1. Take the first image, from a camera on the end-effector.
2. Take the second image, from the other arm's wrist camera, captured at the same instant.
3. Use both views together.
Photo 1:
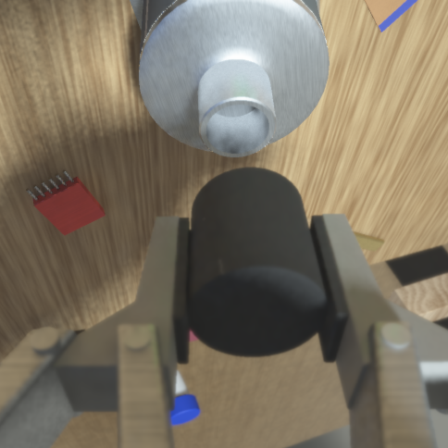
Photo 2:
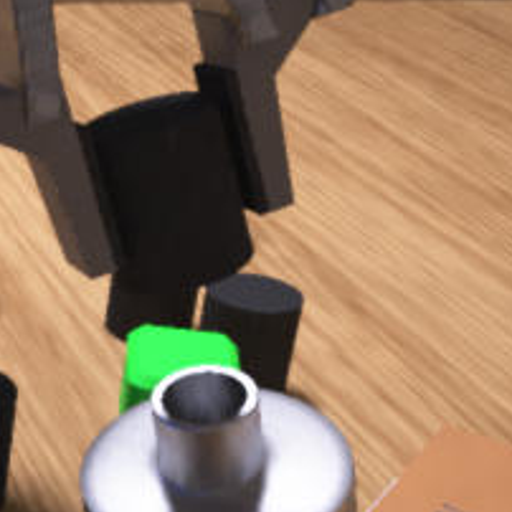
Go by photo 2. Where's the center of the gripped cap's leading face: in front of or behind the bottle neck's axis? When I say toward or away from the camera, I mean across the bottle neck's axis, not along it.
behind

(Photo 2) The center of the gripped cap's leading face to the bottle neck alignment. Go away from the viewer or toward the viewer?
toward

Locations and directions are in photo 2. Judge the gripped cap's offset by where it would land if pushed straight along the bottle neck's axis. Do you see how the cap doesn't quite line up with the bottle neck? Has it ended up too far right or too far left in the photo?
It's ended up too far left.

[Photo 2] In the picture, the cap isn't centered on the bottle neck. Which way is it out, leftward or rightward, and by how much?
Leftward, 0.7 mm

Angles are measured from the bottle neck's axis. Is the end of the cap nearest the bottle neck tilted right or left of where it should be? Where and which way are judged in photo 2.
right

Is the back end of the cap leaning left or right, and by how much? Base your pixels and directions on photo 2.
Left, 7°

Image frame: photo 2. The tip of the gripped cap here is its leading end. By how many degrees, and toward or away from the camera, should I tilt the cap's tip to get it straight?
13 degrees, away from the camera.

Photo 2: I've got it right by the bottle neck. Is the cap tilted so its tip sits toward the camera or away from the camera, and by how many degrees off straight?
Tip toward the camera, 13°

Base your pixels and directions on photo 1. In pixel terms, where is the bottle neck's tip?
(237, 130)

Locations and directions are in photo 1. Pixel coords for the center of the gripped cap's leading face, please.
(246, 215)

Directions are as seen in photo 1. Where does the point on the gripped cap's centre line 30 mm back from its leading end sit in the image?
(256, 309)

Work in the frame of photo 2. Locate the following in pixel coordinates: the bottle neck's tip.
(203, 396)

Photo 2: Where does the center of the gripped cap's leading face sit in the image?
(184, 267)

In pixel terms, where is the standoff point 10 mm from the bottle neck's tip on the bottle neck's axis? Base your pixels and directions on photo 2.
(199, 358)

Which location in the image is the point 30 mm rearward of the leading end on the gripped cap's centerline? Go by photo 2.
(146, 125)

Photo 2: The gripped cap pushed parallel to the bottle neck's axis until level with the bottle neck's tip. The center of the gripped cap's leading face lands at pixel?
(199, 391)

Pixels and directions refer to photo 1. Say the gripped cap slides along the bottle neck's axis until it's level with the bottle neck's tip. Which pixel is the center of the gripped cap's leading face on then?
(238, 124)
